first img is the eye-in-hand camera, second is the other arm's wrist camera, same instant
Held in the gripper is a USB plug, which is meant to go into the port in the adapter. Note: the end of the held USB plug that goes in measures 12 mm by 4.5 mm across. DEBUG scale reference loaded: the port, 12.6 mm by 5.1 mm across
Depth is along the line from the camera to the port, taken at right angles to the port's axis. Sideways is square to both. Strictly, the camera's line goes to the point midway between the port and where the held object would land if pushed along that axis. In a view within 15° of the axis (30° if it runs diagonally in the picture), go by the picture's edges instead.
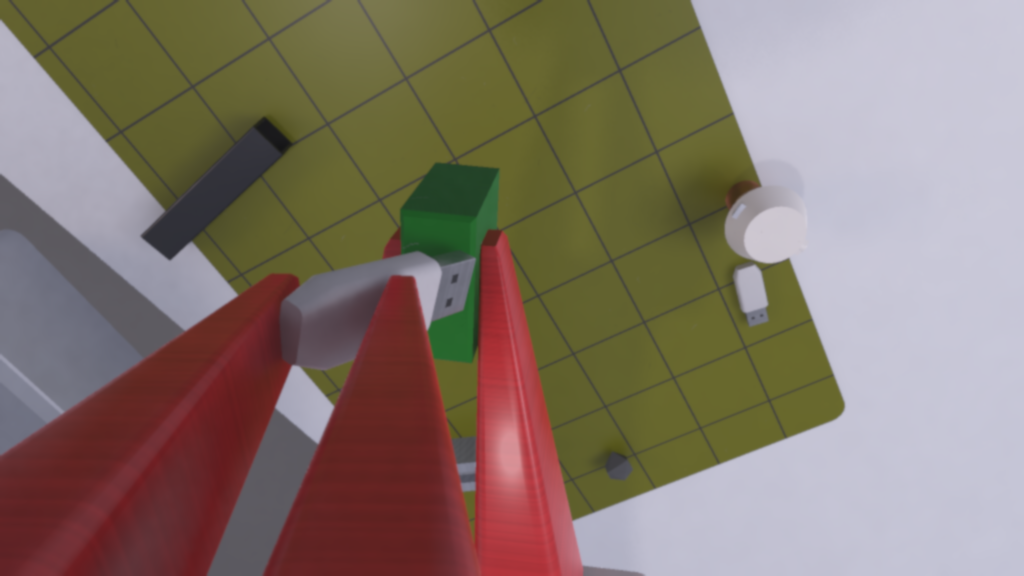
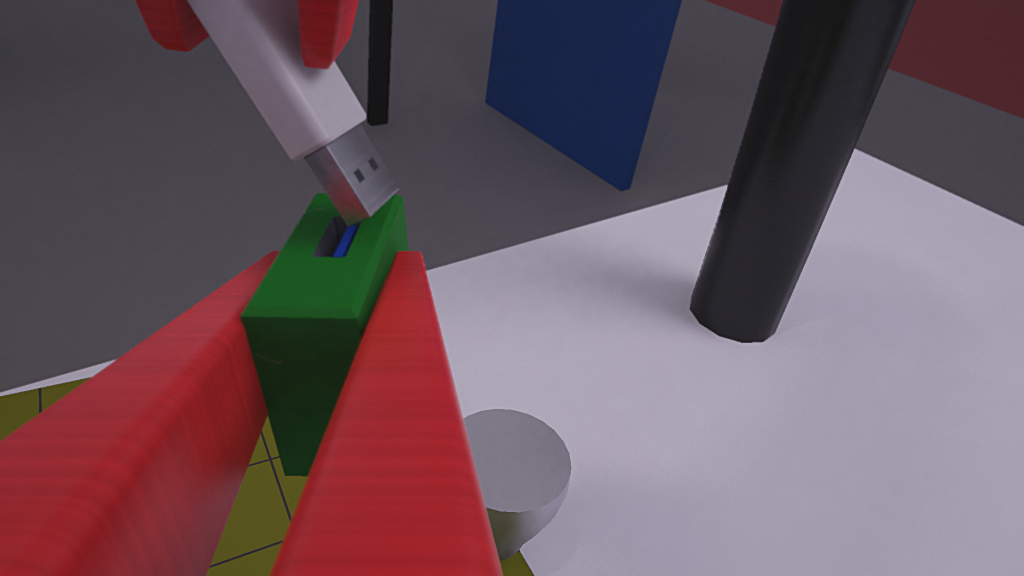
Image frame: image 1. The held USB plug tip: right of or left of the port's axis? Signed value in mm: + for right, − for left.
3.8
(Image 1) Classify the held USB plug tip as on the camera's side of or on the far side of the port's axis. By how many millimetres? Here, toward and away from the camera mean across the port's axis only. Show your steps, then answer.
Image 1: tip at [461, 280], port at [439, 284]
Image 2: tip at [375, 207], port at [339, 235]
Let g be the gap along the axis, d the offset away from image 1's camera, and s the offset to the right in image 1
s ≈ 3.8 mm
In image 1 it looks -2.7 mm out along the axis: 0.51 g + 0.86 d - 0.02 s = -2.7
In image 2 it looks 3.6 mm out along the axis: 0.88 g - 0.37 d - 0.31 s = 3.6
Solving: g = 3.3 mm, d = -5.0 mm
Final answer: camera's side, 5.0 mm
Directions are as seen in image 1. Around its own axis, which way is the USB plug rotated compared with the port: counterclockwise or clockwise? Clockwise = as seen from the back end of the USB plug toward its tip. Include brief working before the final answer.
Across its tip, its midline runs from [455, 305] to [468, 253]
Matched to the port, that would run from [459, 307] to [464, 252]
So it's rolled about 9° clockwise
Final answer: clockwise
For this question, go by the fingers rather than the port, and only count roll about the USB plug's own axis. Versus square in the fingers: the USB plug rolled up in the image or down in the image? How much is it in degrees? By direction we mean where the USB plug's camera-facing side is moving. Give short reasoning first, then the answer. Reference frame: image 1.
Across its tip, its midline runs from [455, 305] to [468, 253]
Square in the fingers, that would run from [461, 308] to [461, 251]
So it's rolled about 16° down in the image
Final answer: down, 16°
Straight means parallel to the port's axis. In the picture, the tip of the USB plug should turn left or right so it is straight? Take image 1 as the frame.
left
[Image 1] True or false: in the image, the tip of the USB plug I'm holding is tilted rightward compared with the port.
True
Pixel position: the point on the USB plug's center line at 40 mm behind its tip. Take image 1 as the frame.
[300, 329]
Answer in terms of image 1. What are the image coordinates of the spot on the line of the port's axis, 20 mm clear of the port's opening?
[415, 333]
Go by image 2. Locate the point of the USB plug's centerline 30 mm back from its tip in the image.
[261, 26]
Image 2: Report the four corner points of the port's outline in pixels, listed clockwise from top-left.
[333, 216], [364, 216], [345, 257], [311, 256]
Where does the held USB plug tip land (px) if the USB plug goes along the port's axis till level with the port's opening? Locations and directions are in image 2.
[377, 226]
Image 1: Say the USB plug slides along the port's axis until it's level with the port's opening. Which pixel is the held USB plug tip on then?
[464, 273]
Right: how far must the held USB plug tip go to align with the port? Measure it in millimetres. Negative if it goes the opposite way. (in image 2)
-6.1
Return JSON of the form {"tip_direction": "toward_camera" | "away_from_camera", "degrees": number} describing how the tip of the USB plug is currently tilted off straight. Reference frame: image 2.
{"tip_direction": "toward_camera", "degrees": 19}
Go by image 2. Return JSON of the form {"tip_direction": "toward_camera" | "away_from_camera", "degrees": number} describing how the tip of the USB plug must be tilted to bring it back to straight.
{"tip_direction": "away_from_camera", "degrees": 19}
